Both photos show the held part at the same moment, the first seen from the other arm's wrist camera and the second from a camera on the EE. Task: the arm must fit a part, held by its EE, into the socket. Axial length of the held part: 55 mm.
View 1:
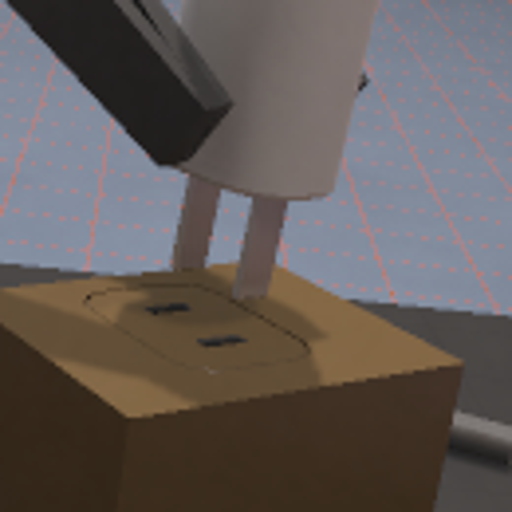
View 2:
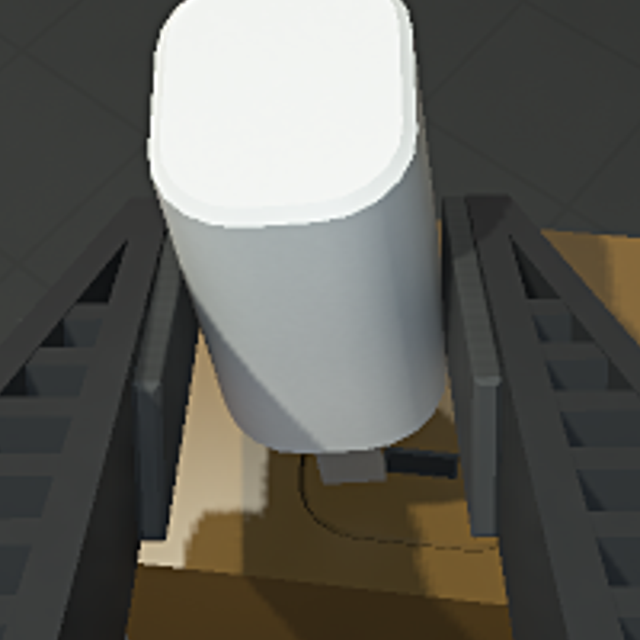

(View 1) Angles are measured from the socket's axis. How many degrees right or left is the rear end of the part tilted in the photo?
3° right.

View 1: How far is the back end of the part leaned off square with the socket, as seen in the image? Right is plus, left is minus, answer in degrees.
3°

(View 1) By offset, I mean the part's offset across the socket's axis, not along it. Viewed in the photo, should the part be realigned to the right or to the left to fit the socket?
Left

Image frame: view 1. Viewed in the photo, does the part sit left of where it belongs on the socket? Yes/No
No

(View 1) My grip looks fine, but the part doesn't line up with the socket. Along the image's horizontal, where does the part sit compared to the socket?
To the right of it.

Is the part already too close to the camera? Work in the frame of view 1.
No

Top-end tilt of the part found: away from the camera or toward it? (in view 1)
The top end is tilted 3° away from the camera.

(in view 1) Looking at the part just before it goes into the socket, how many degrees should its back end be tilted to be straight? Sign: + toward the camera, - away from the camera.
+3°

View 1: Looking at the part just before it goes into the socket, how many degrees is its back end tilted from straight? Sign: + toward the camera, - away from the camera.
-3°
